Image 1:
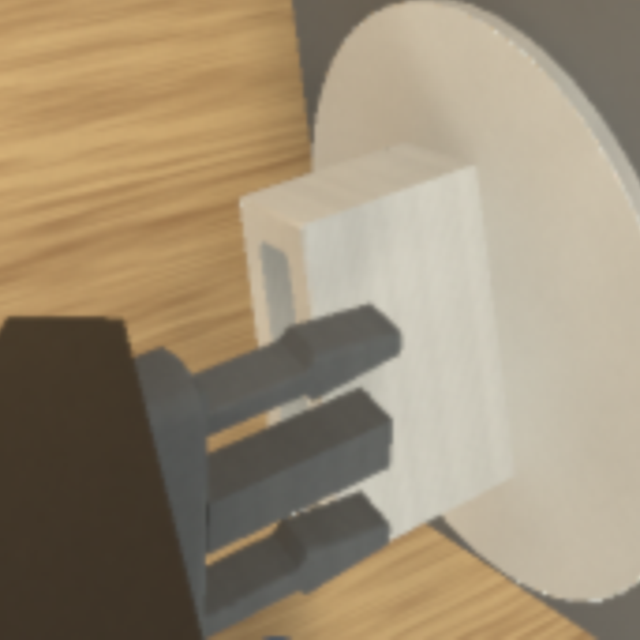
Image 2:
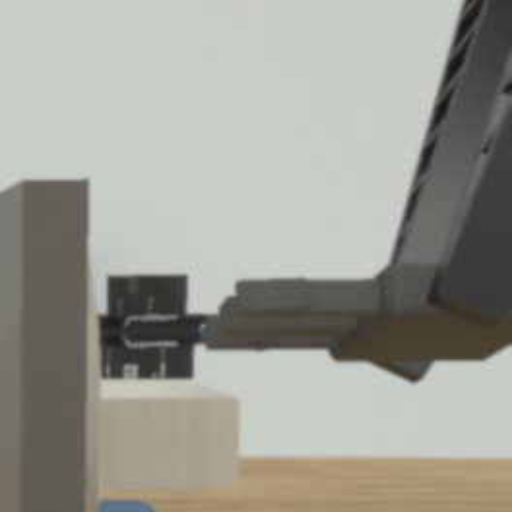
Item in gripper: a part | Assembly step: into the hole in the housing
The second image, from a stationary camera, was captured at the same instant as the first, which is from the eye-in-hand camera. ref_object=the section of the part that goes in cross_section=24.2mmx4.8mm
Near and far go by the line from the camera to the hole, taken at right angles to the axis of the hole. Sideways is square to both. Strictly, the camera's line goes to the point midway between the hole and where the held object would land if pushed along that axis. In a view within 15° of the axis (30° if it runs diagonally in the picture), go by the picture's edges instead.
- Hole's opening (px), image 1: (289, 374)
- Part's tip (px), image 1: (379, 424)
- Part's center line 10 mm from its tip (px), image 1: (281, 469)
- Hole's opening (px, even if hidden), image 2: (213, 430)
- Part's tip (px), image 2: (221, 316)
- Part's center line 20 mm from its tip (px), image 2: (362, 315)
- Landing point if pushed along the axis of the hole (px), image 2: (217, 316)
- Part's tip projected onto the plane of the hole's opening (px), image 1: (385, 421)

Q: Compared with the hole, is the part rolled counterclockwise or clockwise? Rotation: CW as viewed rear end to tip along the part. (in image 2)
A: Clockwise

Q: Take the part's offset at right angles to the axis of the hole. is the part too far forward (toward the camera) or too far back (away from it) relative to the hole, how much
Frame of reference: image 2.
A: too far forward, 2.3 mm

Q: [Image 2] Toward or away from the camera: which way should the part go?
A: Away from the camera

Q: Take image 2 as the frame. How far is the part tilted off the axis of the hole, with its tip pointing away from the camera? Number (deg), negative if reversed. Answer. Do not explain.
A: 0

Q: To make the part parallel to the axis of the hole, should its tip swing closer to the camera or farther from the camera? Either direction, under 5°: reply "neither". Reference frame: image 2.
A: neither

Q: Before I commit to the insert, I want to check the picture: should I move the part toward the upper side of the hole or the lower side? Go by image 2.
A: Move it toward the lower side in the picture.

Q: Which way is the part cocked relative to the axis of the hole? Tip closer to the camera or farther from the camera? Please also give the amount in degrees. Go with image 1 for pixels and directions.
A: 0°
